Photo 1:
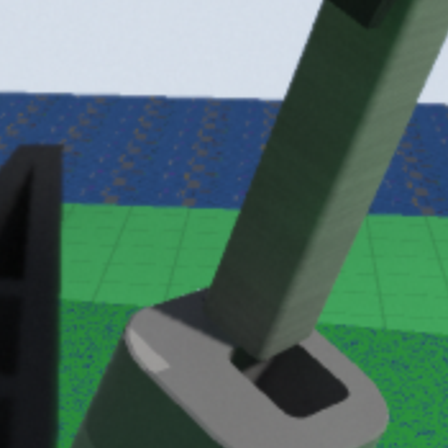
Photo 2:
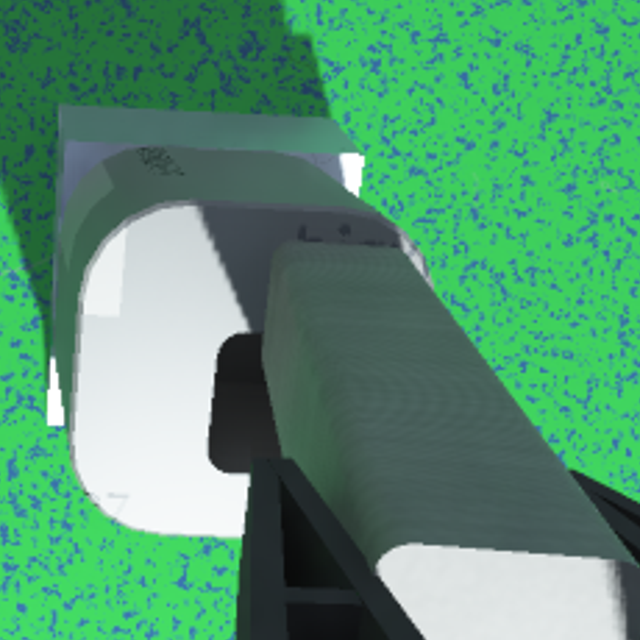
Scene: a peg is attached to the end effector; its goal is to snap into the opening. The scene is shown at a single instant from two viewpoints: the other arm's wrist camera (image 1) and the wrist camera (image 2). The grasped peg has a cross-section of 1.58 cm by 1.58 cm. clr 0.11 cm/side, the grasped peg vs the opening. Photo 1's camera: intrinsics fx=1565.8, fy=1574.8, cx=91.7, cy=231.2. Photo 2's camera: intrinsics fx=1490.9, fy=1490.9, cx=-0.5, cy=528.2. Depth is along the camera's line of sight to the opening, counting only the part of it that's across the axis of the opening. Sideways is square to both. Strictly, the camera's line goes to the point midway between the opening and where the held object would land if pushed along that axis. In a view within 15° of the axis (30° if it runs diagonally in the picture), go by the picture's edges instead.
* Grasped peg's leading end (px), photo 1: [257, 320]
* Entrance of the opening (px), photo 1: [289, 374]
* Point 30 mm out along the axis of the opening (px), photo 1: [361, 239]
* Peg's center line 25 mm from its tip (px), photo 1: [302, 213]
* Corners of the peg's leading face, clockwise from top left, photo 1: [197, 306], [254, 280], [316, 333], [259, 363]
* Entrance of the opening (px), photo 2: [285, 406]
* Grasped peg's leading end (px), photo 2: [334, 311]
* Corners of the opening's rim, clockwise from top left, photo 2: [219, 330], [369, 337], [349, 479], [204, 472]
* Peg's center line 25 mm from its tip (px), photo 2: [359, 367]
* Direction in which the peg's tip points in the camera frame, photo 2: [0.11, -0.37, 0.92]
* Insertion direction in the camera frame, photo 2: [-0.01, -0.38, 0.93]
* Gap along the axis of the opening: 1.1 mm
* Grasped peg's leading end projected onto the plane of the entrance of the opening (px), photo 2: [332, 308]
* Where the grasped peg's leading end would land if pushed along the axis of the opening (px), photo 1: [254, 325]
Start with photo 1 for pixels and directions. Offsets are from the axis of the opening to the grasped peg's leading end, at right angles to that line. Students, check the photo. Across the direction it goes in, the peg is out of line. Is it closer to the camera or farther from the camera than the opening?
Farther
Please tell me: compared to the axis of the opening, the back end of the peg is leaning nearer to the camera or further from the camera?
Nearer
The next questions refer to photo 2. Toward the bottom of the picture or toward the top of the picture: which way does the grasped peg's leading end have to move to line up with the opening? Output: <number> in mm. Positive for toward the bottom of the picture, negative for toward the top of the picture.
12.1
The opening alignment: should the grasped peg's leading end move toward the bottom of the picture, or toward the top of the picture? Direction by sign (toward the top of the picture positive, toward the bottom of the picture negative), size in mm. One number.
-12.1
